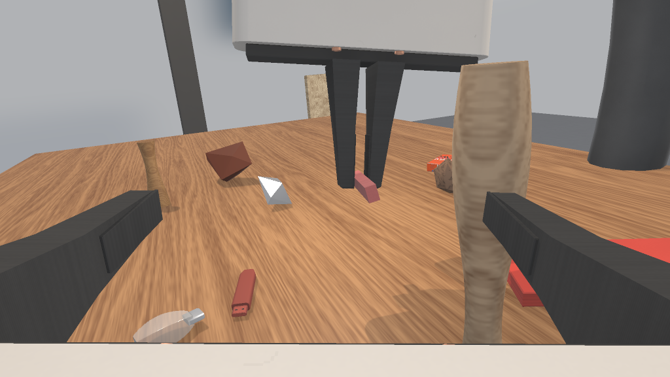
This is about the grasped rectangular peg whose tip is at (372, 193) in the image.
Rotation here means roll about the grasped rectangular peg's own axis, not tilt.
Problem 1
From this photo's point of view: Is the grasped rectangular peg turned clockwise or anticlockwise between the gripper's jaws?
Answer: anticlockwise

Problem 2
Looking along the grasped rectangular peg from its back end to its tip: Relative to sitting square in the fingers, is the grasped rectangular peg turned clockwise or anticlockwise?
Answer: clockwise

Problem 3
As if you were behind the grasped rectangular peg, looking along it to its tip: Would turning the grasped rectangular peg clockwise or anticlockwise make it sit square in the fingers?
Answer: anticlockwise

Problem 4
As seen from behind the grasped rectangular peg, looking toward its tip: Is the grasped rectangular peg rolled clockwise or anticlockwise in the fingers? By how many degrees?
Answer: 19° clockwise
